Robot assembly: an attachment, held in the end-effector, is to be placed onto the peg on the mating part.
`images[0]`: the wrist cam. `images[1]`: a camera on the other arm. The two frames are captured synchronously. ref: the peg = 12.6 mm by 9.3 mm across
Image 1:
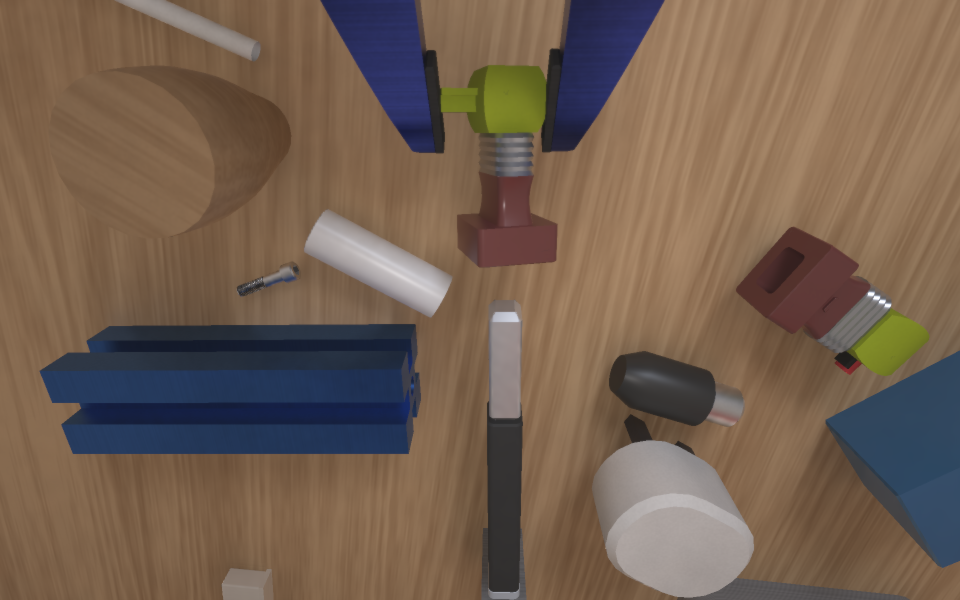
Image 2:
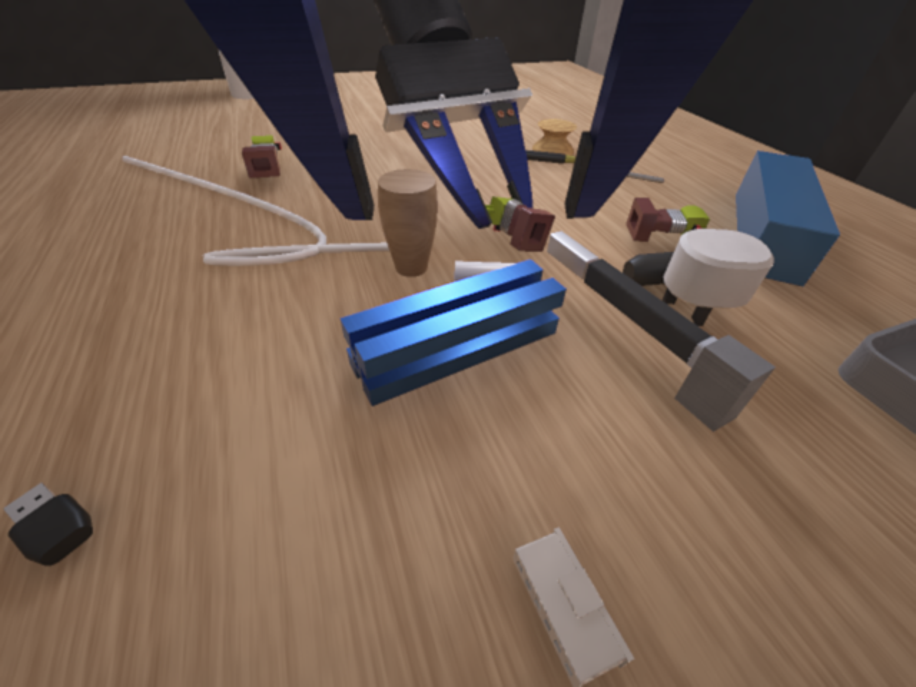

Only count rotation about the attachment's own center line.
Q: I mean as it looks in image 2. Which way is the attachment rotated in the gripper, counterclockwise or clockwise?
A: Clockwise
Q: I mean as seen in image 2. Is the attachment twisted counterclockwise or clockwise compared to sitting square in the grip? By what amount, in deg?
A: 16.8 degrees clockwise
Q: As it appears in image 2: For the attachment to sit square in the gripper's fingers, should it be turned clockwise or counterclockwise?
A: Counterclockwise
